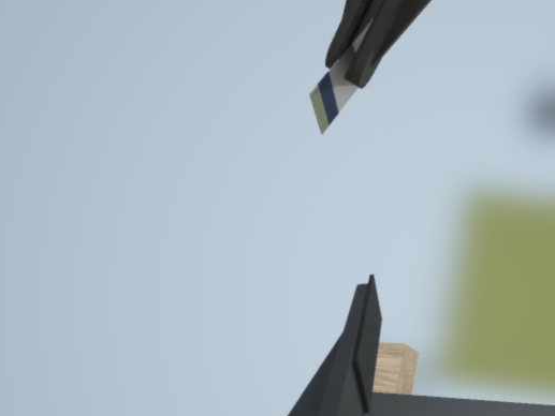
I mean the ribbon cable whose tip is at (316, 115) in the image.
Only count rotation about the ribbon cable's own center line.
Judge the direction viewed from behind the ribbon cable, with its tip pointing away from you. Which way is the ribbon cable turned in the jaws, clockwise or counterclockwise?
Clockwise
